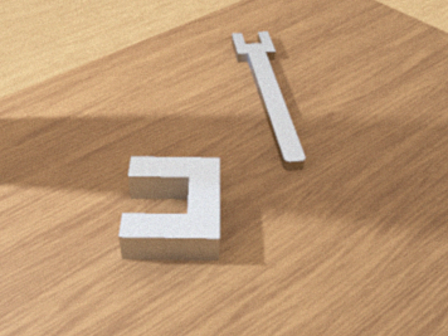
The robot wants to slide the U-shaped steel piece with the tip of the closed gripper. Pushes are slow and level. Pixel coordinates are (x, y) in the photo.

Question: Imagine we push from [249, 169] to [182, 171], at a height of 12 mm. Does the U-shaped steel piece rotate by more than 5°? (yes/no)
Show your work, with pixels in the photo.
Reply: In the photo, it goes mostly left.
The center of mass is at [179, 206].
The push's line passes above the center of mass.
Pushing left, above the center of mass, turns it counterclockwise.
Answer: yes
